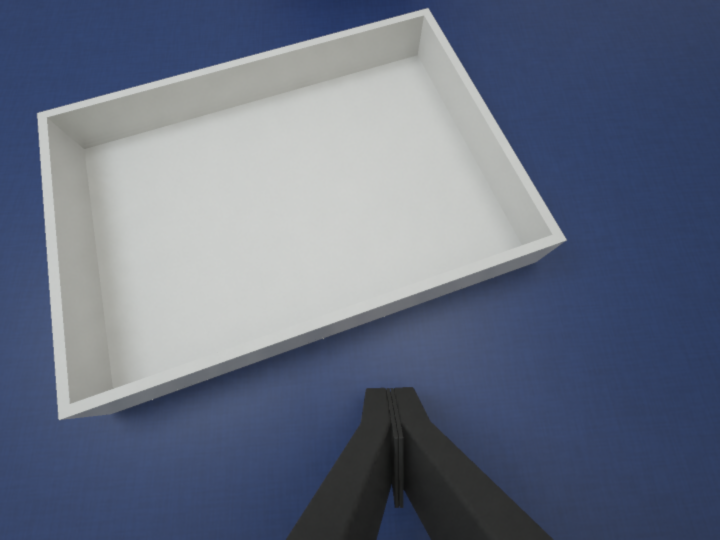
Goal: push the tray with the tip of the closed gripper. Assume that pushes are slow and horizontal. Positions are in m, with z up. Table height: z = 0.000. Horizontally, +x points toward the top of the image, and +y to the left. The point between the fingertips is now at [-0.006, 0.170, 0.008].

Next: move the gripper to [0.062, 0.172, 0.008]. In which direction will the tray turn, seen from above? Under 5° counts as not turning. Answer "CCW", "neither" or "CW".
CCW
